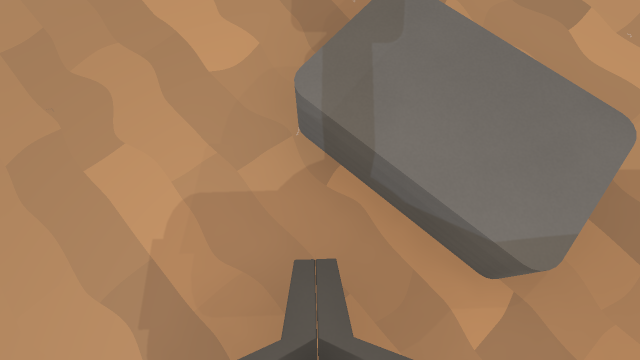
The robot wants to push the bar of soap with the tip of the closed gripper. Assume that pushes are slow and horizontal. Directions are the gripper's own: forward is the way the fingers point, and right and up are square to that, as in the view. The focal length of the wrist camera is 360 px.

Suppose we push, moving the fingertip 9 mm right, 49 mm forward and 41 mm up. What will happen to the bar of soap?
It slides, and turns clockwise by about 20° (seen from above).

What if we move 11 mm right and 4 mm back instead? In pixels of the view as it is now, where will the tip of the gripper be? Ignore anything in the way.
(357, 296)

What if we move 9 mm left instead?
(283, 287)

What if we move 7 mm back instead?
(316, 306)
